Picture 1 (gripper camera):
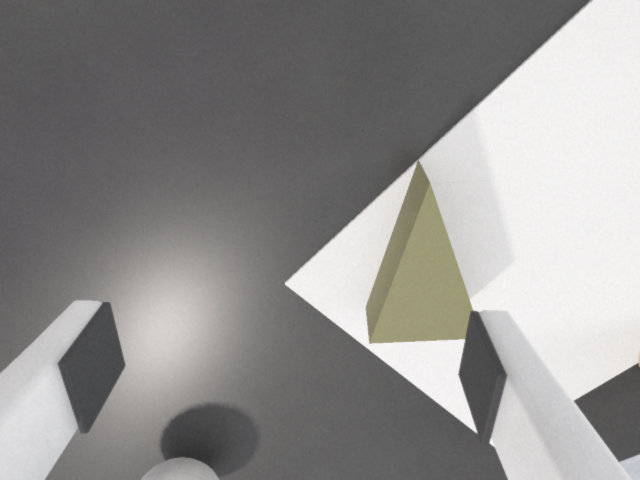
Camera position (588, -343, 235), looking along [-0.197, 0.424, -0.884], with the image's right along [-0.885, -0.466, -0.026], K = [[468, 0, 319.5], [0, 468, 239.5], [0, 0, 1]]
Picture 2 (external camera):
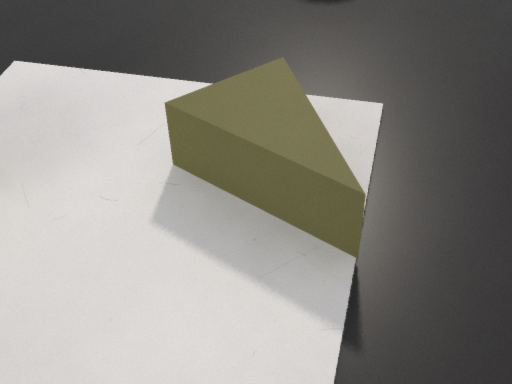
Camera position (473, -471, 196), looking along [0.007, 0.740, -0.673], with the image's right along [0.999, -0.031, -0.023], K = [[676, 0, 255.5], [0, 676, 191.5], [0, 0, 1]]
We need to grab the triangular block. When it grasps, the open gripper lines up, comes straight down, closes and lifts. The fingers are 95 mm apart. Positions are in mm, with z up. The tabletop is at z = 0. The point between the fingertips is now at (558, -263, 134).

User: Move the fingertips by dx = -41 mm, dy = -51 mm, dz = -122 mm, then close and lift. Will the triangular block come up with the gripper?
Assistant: No

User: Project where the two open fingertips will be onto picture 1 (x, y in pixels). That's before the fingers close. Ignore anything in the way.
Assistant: (336, 129) and (536, 133)
